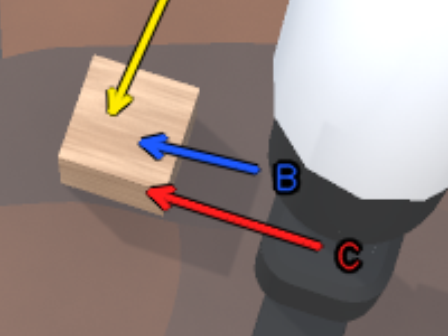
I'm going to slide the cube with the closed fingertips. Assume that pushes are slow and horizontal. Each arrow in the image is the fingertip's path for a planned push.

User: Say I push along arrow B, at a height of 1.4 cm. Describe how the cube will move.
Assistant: It slides along with almost no turn.
